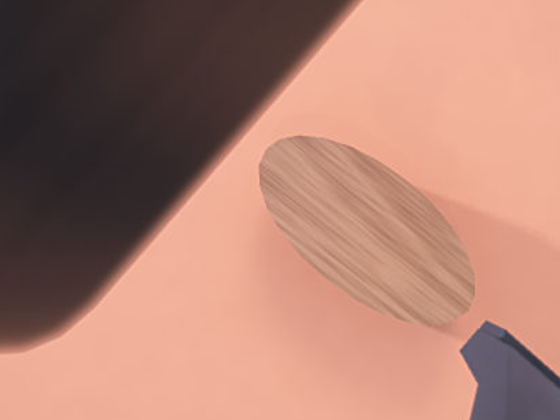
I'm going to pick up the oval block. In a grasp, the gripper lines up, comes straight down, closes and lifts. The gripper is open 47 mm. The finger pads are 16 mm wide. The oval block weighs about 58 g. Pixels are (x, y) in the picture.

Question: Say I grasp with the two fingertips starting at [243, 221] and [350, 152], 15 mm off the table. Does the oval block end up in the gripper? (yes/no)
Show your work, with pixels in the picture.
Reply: Way in: a finger hits the oval block at [362, 160].
Answer: no
